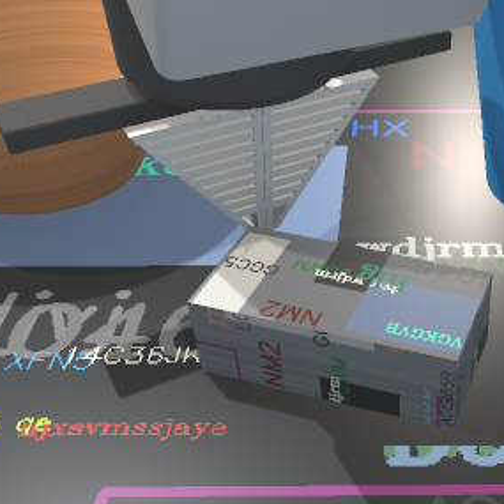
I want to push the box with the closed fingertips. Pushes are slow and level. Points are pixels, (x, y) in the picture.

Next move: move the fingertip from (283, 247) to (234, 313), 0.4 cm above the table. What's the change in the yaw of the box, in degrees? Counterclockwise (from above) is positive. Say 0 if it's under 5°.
27
